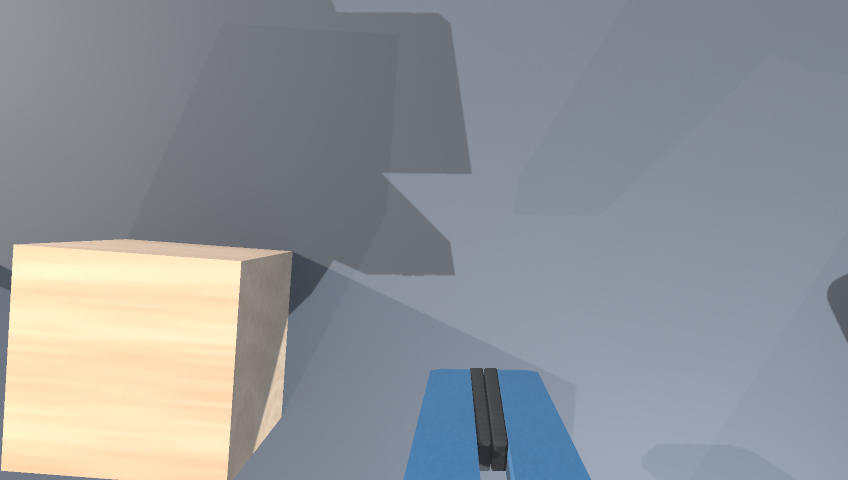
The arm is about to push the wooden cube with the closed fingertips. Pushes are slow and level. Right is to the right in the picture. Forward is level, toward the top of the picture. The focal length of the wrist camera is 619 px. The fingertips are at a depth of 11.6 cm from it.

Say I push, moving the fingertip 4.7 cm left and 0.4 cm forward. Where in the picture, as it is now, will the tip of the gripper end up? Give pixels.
(229, 357)

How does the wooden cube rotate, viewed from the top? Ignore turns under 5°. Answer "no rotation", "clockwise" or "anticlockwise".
no rotation

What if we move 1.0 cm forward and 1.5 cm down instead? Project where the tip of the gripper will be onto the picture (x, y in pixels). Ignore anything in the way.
(476, 313)
